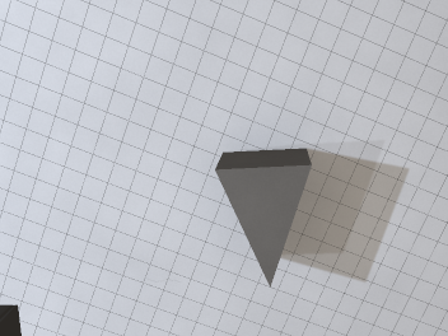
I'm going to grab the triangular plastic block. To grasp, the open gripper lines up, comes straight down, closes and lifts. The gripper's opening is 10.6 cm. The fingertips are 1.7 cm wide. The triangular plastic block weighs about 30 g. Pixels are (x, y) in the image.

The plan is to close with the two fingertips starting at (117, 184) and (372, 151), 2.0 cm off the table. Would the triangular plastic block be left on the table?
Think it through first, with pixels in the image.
Way in: clear.
The fingers overlap it by 1.6 cm from their tips.
Width at the pads: 3.6 cm
Once gripped, the pads press on it head-on.
Weight: about 30 g
Center of mass: (266, 196), 1.3 cm horizontally from the middle of where it's gripped
The pads can hold that.
Answer: No.
